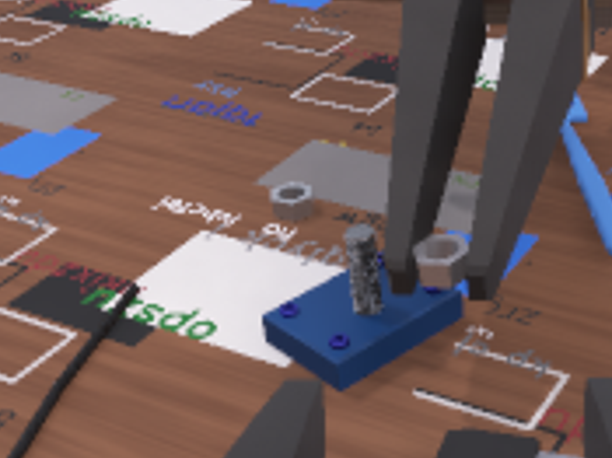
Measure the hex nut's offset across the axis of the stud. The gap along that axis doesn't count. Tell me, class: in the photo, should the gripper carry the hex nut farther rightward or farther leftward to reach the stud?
It should carry it farther leftward.
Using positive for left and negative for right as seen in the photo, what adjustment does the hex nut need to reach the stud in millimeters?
+20 mm
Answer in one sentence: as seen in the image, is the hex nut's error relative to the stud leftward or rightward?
Its error is rightward.
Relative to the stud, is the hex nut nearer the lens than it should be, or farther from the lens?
Nearer
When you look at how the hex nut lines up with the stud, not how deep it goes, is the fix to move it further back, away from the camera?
Yes
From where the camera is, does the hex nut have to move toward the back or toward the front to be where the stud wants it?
back
